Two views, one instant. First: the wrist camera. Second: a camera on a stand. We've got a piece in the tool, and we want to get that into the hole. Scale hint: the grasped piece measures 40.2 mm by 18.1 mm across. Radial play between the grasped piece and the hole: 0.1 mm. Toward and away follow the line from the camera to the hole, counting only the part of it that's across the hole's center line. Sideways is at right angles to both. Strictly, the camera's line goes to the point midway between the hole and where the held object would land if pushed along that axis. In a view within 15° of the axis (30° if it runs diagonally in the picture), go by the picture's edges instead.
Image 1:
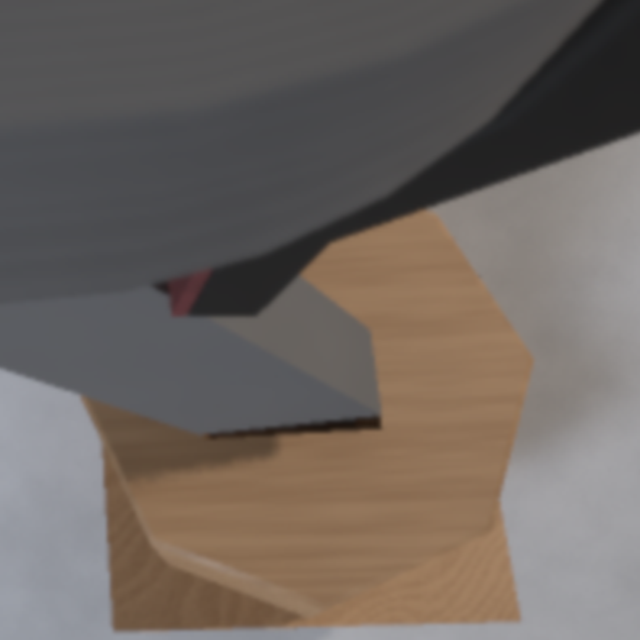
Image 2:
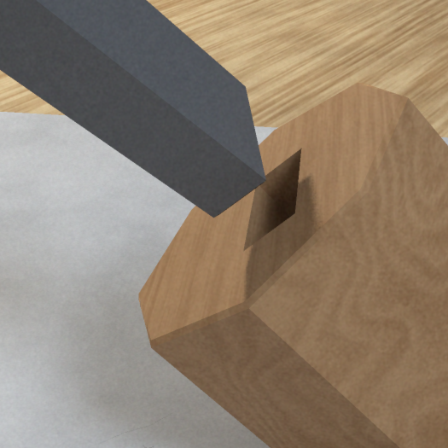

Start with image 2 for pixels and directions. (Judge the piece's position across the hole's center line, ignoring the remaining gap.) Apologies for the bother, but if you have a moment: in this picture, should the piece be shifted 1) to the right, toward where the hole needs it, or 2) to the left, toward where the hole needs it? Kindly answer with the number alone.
2

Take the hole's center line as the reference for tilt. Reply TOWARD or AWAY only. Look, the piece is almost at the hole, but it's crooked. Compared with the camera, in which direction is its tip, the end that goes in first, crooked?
AWAY

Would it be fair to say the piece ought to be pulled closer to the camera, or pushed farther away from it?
pushed

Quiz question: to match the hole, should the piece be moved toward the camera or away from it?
Away from it

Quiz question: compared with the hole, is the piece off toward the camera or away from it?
Toward it

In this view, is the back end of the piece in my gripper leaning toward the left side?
Yes

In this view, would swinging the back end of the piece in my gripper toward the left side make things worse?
Yes

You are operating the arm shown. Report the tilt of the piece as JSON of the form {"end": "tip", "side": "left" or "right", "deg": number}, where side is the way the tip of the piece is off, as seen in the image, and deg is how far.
{"end": "tip", "side": "right", "deg": 6}
